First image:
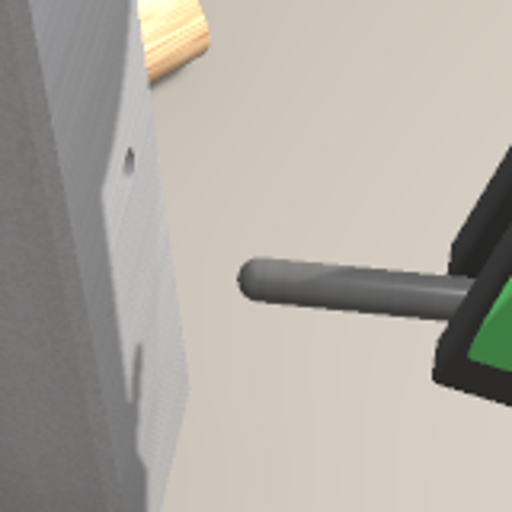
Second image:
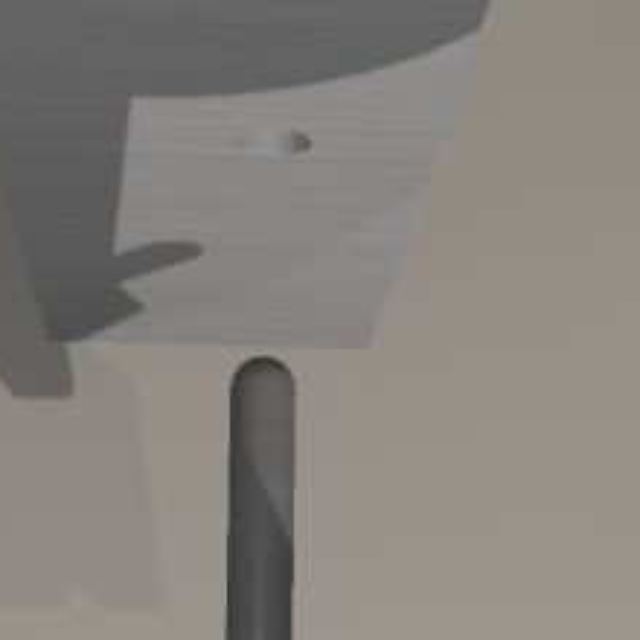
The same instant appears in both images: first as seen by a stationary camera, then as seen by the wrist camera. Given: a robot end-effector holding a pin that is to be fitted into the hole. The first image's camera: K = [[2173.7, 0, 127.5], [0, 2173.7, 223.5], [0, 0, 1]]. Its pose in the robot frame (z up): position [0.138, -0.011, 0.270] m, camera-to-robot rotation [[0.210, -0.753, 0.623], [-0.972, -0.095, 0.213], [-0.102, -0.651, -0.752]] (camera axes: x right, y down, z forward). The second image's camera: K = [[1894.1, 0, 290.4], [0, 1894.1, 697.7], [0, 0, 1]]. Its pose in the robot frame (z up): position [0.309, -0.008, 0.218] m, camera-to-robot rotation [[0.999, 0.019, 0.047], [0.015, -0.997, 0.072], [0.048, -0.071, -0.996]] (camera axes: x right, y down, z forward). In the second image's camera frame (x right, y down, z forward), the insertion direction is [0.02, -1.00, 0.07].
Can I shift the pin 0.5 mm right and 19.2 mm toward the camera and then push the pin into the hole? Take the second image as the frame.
Yes. It's already straight, so go ahead.
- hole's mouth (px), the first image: (128, 172)
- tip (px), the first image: (238, 277)
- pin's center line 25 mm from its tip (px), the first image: (428, 296)
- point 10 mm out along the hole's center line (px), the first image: (206, 179)
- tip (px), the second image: (263, 357)
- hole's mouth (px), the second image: (273, 143)
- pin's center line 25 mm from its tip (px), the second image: (259, 631)
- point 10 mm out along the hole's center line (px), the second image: (271, 263)
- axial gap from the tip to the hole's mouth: 12.9 mm
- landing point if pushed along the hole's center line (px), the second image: (265, 219)
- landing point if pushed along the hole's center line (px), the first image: (143, 267)
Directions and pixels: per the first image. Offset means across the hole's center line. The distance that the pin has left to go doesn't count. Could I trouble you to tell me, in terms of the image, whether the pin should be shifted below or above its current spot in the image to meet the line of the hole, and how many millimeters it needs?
Above, 12.2 mm
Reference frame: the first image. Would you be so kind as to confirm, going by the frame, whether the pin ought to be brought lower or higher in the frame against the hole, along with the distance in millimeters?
Higher, 12.2 mm
